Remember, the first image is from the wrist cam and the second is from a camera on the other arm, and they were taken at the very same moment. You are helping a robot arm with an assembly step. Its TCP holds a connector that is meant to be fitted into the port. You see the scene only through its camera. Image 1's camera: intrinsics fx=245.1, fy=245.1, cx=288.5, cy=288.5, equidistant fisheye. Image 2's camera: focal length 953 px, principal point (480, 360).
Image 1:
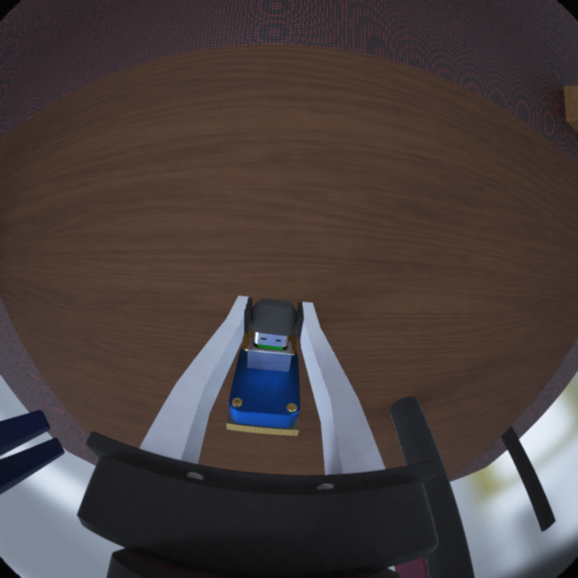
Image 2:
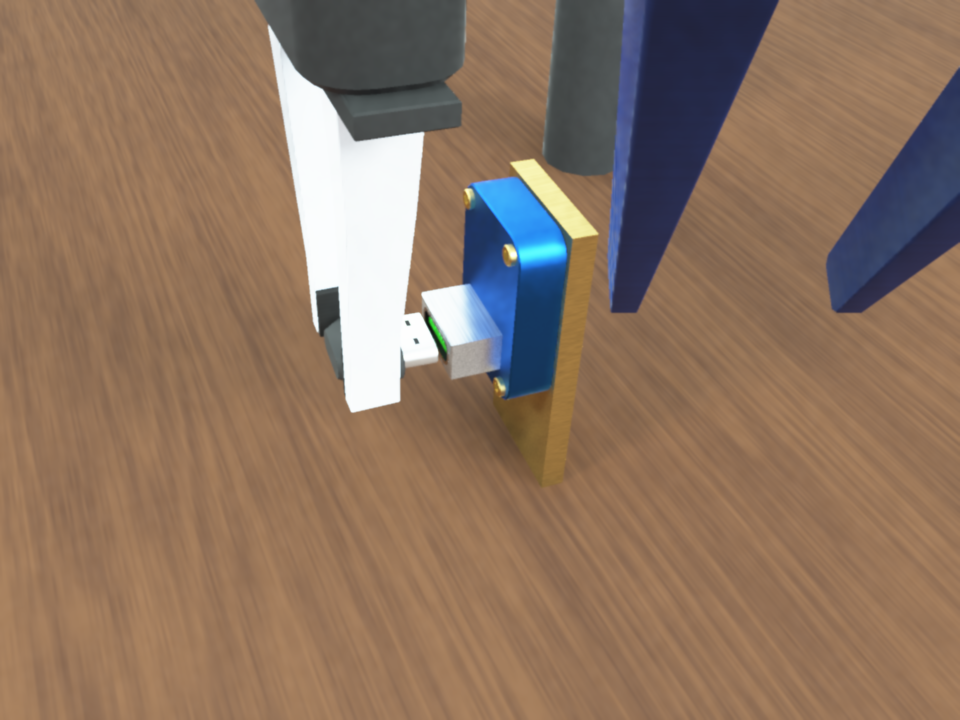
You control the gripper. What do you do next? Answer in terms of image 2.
It's lined up and straight, so slide it straight in.
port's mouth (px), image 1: (270, 345)
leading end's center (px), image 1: (270, 342)
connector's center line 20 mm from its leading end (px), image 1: (273, 318)
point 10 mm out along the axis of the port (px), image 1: (271, 333)
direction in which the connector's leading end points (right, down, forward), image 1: [-0.14, 0.87, 0.47]
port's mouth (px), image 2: (435, 335)
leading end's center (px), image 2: (428, 337)
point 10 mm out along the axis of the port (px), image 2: (405, 341)
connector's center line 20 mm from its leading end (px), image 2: (365, 348)
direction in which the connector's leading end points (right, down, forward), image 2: [0.94, -0.17, 0.29]
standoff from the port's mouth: 3 mm
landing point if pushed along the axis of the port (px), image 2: (435, 335)
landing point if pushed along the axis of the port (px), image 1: (270, 345)
